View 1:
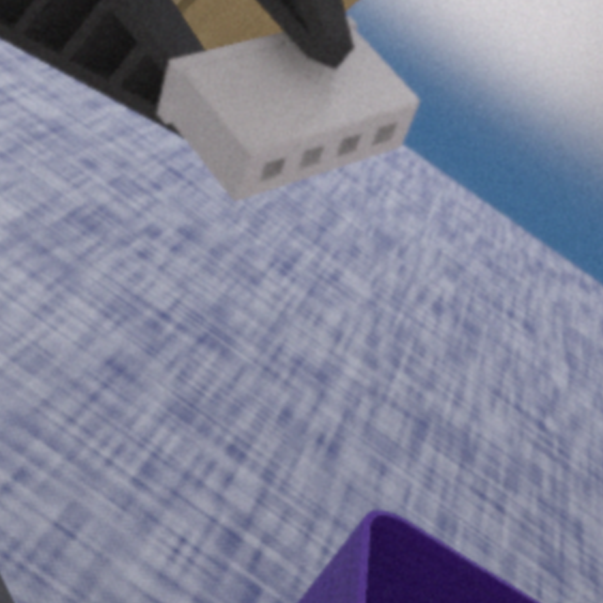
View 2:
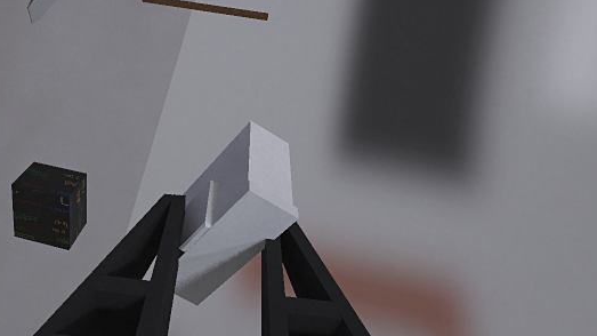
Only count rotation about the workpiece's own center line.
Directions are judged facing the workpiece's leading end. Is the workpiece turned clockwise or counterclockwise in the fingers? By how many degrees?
Counterclockwise, 32°
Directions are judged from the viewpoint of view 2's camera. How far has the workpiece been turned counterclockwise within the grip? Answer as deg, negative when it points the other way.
-32
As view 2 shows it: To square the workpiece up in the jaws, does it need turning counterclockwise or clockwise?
Counterclockwise
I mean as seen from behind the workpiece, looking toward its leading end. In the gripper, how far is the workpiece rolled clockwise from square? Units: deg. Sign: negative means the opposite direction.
32
